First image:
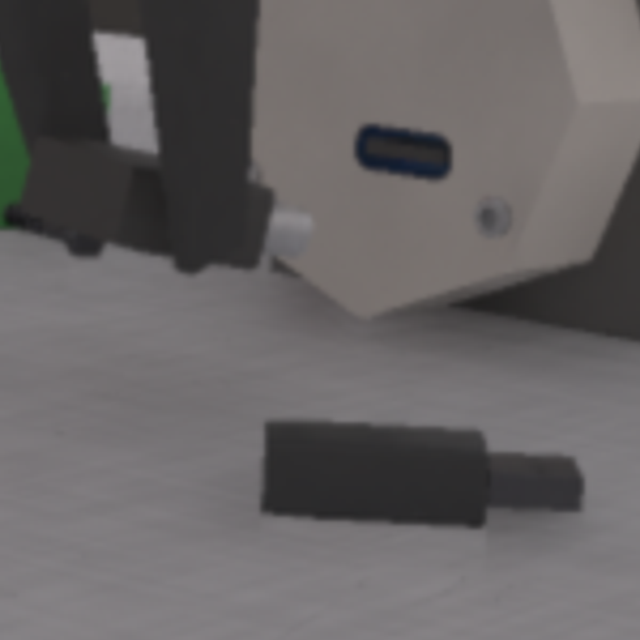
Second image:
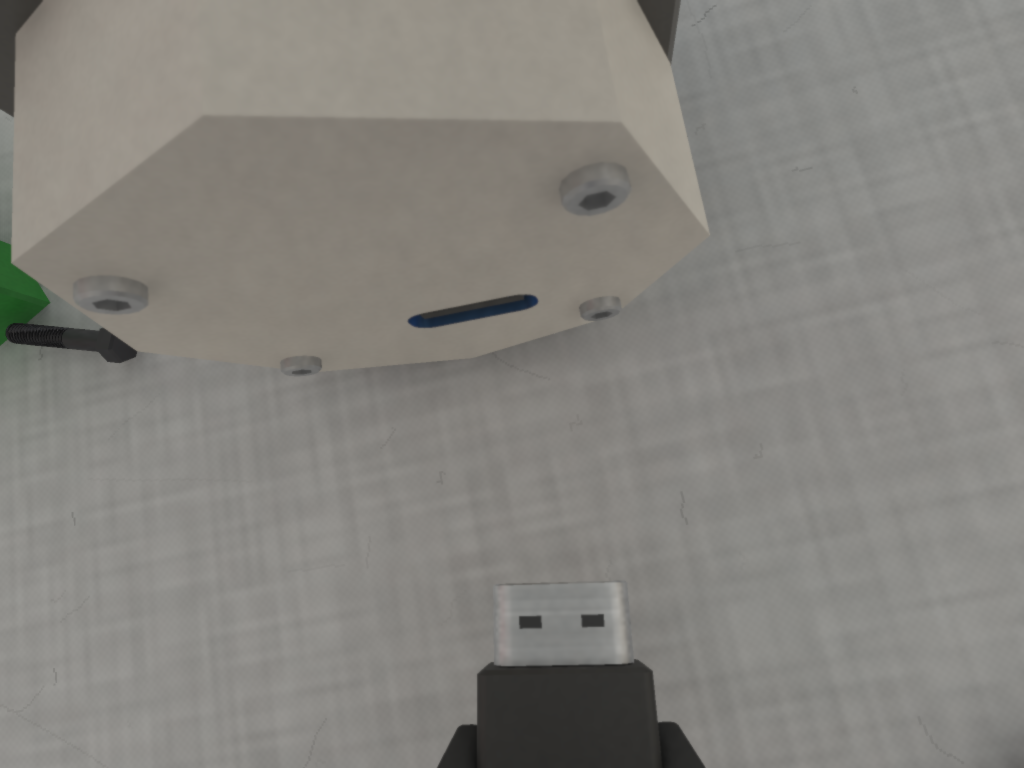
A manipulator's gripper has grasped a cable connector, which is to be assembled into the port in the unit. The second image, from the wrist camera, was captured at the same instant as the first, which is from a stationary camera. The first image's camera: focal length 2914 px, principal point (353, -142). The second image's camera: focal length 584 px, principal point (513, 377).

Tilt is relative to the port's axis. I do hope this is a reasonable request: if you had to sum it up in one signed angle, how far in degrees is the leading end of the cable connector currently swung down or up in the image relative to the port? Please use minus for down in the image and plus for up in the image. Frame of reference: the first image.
-11°

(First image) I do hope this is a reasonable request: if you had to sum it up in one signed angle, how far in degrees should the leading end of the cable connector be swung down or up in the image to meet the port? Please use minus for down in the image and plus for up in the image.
+11°

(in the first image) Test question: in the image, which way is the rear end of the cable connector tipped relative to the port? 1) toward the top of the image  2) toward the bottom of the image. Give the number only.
1

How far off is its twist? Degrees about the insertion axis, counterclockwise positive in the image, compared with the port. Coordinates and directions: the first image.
-6

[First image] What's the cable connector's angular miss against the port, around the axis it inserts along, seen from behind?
6 degrees clockwise

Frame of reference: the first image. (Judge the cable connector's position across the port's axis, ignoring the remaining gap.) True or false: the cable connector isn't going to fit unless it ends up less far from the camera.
False

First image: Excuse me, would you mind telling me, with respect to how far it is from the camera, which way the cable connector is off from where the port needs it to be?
Too near the camera

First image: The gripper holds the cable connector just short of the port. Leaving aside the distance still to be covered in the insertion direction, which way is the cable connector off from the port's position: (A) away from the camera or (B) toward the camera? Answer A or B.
B

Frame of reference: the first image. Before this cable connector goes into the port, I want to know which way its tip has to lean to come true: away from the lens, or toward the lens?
Away from the lens

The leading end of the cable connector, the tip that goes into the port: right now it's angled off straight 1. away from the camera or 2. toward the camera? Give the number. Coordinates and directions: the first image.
2

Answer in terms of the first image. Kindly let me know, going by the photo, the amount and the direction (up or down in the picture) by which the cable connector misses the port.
Down, 8.8 mm
